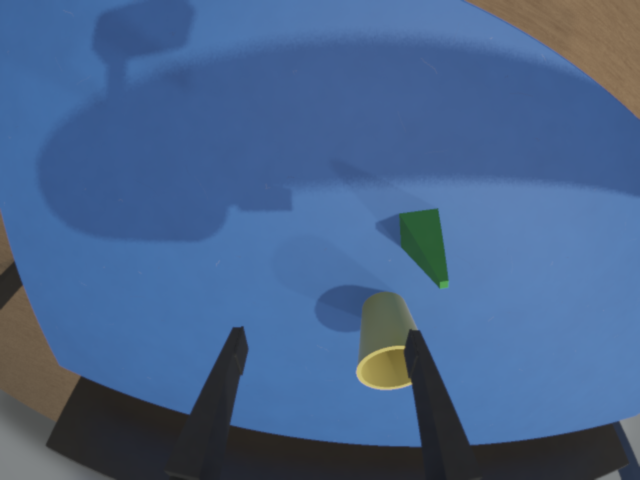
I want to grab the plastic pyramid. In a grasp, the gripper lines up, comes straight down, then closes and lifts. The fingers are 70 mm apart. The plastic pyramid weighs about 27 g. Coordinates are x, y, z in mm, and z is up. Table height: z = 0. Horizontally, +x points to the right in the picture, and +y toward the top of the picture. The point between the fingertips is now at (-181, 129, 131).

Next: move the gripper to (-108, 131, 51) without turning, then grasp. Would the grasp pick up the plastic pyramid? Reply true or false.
false

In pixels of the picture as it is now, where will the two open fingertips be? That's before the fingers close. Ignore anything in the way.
(387, 239) and (486, 241)

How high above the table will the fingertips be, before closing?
51 mm

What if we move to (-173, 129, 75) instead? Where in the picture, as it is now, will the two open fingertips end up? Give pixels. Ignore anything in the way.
(279, 264) and (402, 265)

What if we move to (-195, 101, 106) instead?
(237, 334) and (364, 338)
